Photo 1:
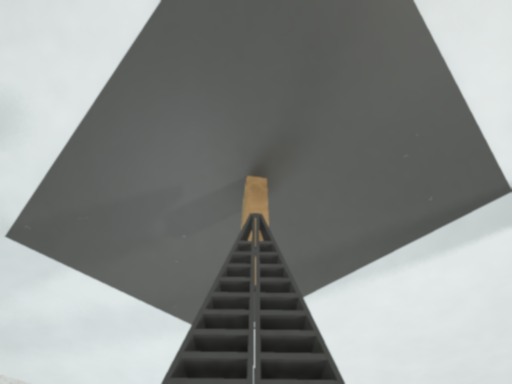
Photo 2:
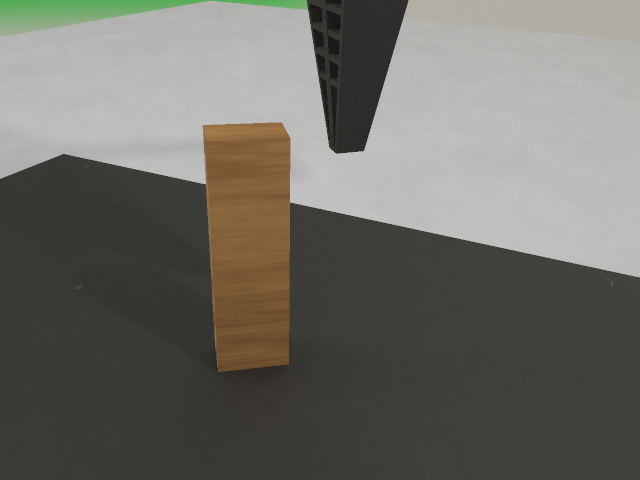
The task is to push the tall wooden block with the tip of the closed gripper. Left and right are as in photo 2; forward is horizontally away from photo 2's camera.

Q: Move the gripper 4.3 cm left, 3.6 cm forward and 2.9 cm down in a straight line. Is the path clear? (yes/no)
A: yes
